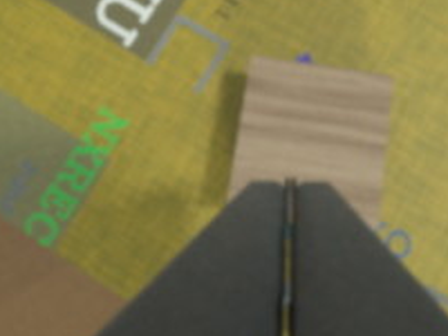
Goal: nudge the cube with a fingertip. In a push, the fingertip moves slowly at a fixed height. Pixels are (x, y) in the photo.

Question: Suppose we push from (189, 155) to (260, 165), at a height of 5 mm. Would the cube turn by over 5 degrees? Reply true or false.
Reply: true

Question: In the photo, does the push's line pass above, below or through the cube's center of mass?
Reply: Below it

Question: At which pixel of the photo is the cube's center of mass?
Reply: (310, 142)

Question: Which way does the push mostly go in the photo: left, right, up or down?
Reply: right
